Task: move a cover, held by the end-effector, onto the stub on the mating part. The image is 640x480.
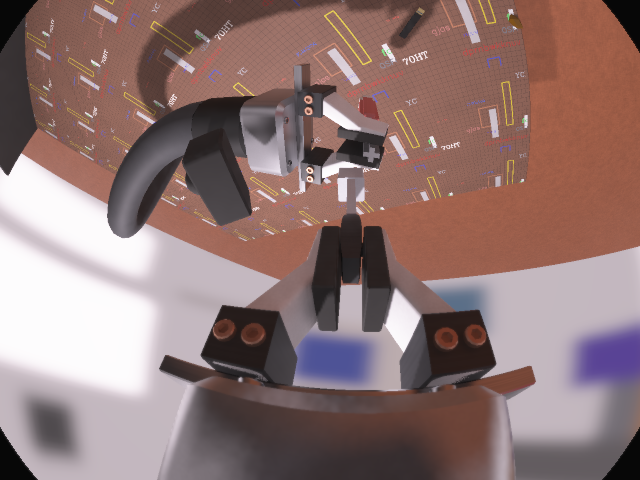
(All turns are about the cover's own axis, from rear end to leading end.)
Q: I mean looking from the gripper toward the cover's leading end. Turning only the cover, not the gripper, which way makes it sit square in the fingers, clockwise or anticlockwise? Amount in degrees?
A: 0 deg
